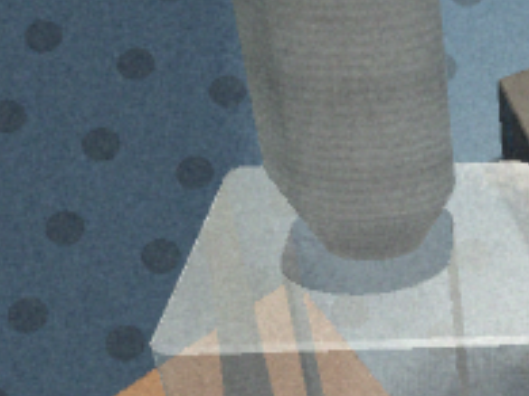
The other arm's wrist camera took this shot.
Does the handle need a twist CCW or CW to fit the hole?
It needs a 23° twist CW.
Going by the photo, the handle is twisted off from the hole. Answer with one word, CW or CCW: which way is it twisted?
CCW
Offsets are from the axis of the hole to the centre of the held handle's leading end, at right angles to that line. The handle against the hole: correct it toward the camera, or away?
away
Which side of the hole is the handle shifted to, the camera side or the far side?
The camera side, 4 mm.
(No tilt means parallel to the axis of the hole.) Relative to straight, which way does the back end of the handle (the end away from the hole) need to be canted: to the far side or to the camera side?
Camera side
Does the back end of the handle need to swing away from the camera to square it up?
No
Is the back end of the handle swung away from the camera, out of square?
Yes
